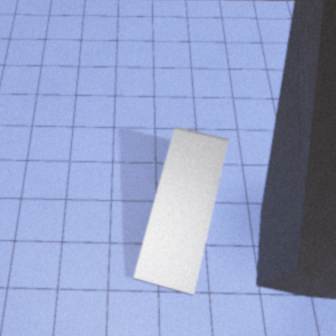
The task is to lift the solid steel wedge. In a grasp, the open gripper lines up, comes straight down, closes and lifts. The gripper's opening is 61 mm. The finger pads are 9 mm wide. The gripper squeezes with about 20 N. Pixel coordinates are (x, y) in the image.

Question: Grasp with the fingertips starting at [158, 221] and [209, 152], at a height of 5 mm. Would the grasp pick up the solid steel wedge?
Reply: No
